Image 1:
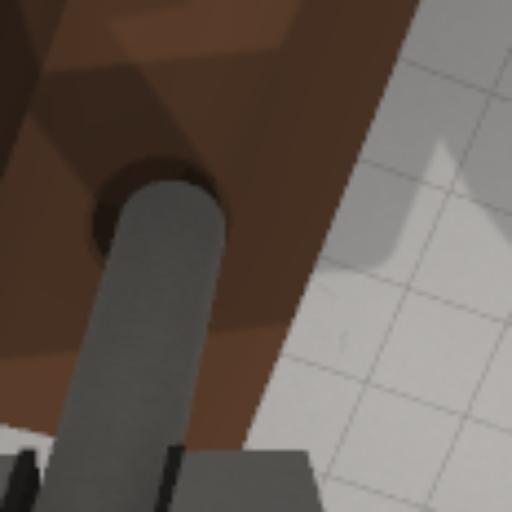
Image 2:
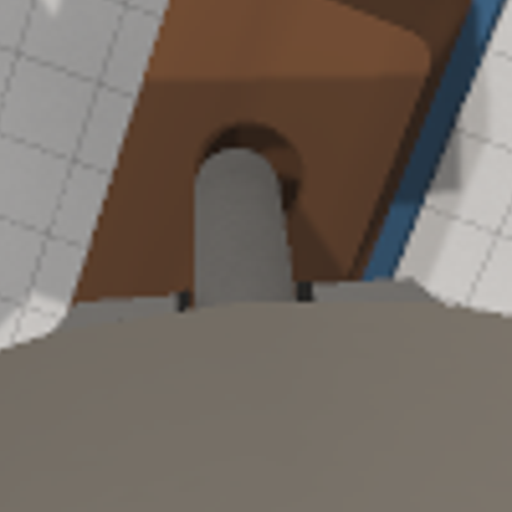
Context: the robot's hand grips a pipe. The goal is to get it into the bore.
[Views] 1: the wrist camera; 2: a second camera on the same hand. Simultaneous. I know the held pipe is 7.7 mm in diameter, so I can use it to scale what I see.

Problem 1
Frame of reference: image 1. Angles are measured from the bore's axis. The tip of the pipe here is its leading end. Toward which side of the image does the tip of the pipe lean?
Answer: Right
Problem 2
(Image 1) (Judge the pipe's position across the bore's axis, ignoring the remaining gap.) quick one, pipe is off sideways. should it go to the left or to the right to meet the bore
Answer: to the left
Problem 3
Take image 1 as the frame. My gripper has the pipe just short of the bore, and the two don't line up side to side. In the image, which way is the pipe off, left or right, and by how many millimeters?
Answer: Right, 0.8 mm
